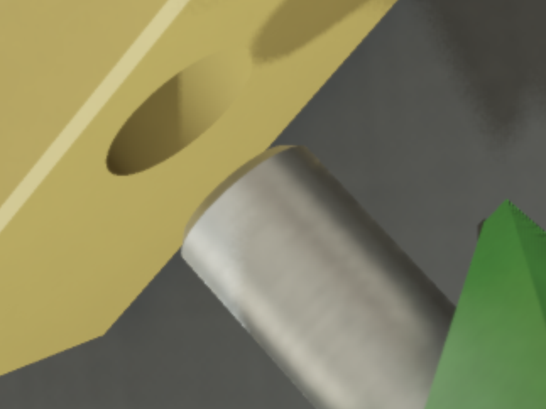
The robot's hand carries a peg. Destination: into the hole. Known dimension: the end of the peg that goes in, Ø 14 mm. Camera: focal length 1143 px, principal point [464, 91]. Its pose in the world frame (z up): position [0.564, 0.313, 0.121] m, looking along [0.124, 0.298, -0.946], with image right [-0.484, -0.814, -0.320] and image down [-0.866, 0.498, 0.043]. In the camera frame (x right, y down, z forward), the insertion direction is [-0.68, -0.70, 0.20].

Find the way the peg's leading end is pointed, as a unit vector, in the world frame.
[0.96, 0.27, 0.00]
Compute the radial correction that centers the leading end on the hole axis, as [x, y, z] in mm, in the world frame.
[-0.2, 0.7, -3.8]
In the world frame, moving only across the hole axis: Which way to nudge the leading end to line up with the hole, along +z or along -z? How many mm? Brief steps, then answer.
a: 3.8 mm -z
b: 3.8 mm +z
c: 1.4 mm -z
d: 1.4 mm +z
Move right ≈ 1.1 mm, along [0.24, -0.86, -0.45]
Move farther from the camera ≈ 3.7 mm, along [-0.12, 0.43, -0.89]
z: 1.1 × -0.45 + 3.7 × -0.89 = -3.8 mm
Answer: a
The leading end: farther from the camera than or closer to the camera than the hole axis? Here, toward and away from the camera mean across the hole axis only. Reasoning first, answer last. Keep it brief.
Leading end at [238, 193], hole at [182, 112]
Gap along the axis ≈ 10.3 mm
Pushed straight in, it lands at [163, 109]
Its miss has a component of 14.6 px closer to the camera
Scale that way ≈ 3.94 px/mm
Offset = 14.6 / 3.94 = 3.7 mm
Answer: closer
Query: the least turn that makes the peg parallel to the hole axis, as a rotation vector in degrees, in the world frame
[0, 0, 0]
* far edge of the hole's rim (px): [201, 134]
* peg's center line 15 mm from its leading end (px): [354, 321]
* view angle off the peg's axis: 74°
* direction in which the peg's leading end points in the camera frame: [-0.69, -0.70, 0.20]
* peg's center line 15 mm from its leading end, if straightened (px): [353, 322]
